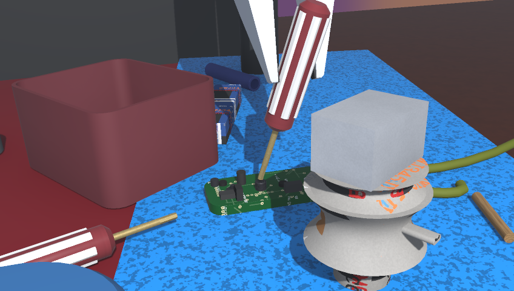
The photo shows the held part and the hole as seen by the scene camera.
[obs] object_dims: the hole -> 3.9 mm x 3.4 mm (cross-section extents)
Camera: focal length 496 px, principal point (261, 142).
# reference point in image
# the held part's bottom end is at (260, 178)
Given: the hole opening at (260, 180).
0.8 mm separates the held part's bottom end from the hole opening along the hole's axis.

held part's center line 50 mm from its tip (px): (284, 103)

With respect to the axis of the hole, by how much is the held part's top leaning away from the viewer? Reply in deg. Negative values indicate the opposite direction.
-6.4

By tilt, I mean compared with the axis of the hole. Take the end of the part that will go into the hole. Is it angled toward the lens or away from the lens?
Away from the lens

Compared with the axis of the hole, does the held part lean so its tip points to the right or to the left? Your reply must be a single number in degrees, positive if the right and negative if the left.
-16.8

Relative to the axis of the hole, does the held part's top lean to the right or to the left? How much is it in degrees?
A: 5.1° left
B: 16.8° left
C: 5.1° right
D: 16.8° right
D

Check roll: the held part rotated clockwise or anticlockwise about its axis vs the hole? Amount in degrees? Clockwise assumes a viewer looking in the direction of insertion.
Unclear from this view: somewhere between 43.0° clockwise and 36.0° anticlockwise. A closer look or another angle would help.
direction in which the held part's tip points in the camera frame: [-0.26, 0.85, 0.46]
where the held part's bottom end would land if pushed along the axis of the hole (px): (260, 180)
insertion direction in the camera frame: [0.03, 0.92, 0.38]
